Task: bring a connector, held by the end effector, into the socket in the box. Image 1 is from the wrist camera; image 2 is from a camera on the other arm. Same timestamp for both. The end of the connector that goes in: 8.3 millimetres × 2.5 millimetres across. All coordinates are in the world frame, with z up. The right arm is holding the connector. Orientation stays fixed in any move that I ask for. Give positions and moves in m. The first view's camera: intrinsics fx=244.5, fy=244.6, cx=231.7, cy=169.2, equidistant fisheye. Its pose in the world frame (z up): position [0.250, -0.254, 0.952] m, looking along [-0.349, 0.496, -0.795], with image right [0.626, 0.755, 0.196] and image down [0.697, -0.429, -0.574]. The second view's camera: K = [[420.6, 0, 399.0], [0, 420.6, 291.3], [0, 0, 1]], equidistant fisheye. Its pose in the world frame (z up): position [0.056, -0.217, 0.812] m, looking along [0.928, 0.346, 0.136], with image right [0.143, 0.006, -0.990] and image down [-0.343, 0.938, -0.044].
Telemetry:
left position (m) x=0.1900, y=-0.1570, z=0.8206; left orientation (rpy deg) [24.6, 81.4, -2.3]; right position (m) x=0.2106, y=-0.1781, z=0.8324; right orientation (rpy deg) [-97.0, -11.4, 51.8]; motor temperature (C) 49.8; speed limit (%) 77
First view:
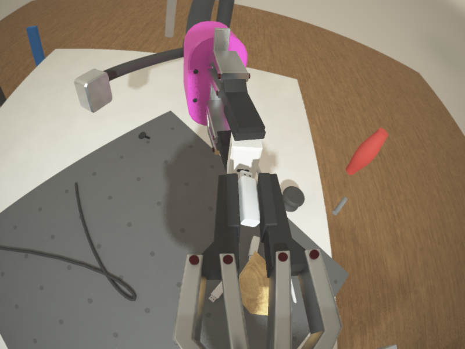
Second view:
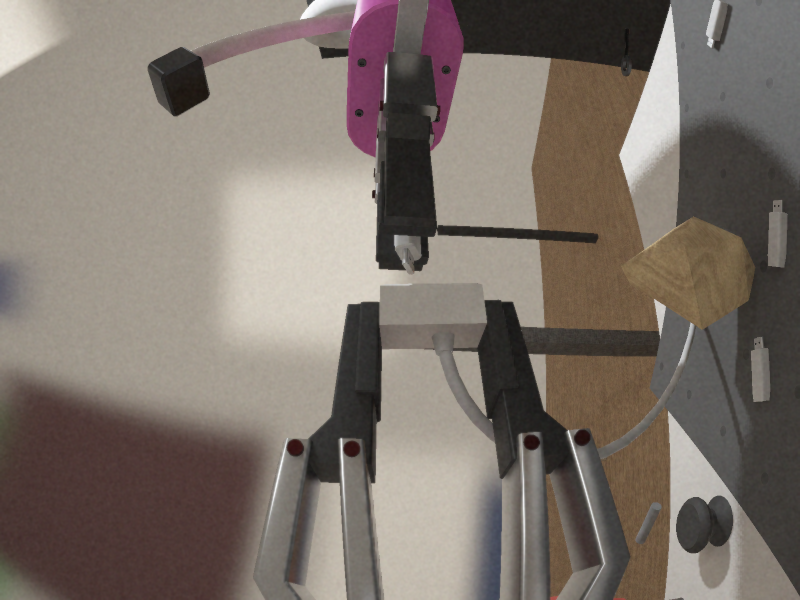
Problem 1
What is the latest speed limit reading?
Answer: 77%

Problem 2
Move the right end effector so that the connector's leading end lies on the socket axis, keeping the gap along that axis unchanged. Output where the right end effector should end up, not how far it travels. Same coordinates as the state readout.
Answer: x=0.2123, y=-0.1781, z=0.8215
